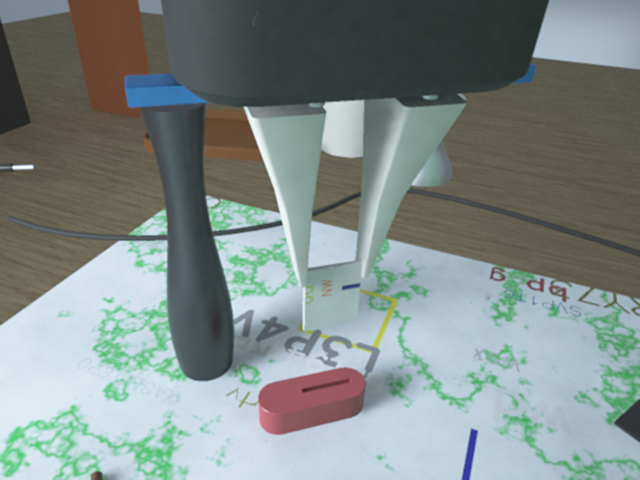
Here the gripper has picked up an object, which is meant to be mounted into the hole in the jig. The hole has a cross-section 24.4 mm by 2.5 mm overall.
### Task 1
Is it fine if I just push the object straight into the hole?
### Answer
Yes. It's lined up and straight, so guide it straight in.
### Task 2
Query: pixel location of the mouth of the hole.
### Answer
(326, 385)
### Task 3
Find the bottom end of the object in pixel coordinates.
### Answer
(330, 325)
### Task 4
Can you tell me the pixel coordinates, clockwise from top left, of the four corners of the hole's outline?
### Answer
(301, 388), (350, 378), (351, 382), (302, 392)
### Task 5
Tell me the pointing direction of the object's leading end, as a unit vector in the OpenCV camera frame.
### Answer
[-0.03, 0.84, 0.54]
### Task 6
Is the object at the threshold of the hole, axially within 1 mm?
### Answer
no
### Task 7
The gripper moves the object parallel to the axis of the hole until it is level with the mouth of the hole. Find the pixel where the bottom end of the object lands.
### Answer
(326, 385)
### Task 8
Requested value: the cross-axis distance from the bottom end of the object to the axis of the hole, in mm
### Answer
0 mm
